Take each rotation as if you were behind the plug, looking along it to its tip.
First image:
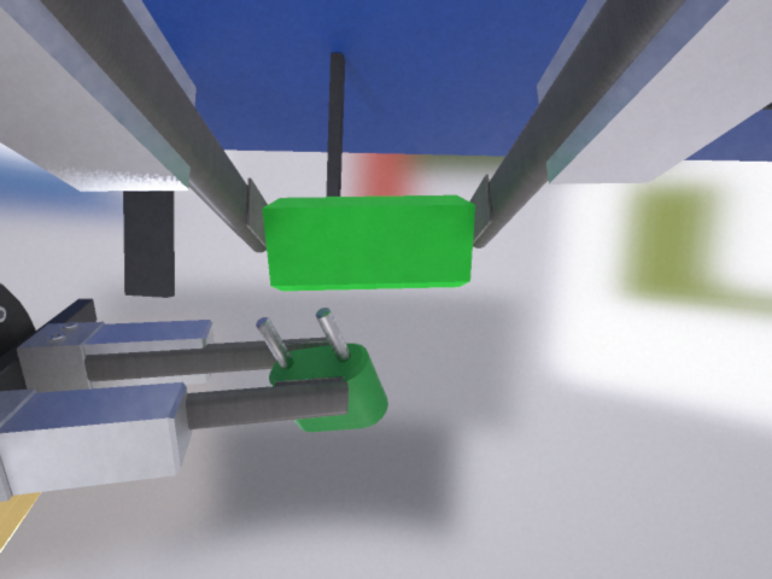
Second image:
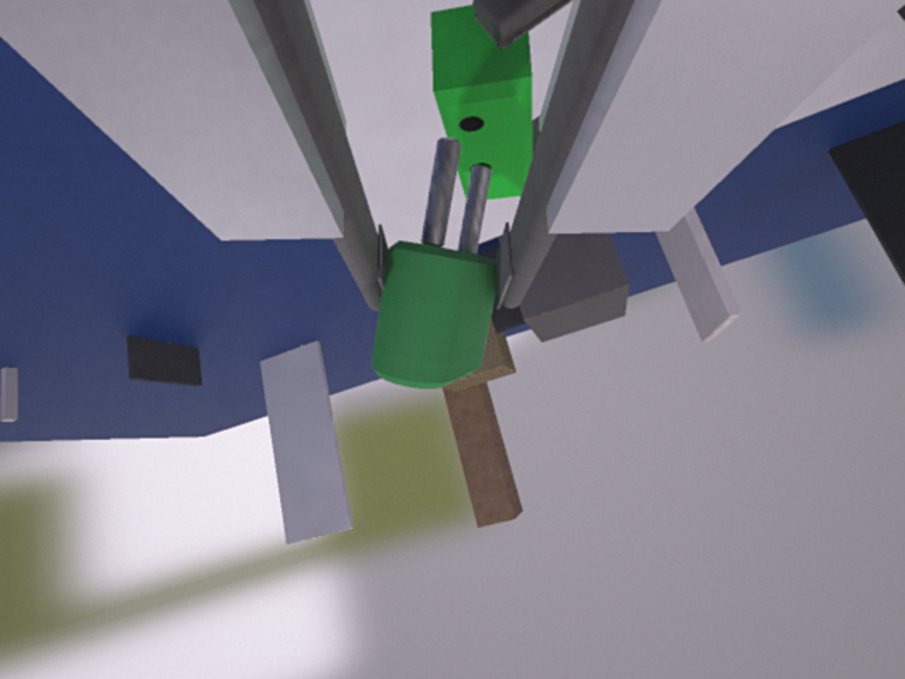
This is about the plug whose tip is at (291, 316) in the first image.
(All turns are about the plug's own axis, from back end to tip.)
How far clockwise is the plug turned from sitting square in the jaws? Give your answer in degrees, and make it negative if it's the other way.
-23
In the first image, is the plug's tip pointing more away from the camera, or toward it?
Toward
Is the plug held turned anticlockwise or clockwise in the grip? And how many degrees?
Anticlockwise, 23 deg
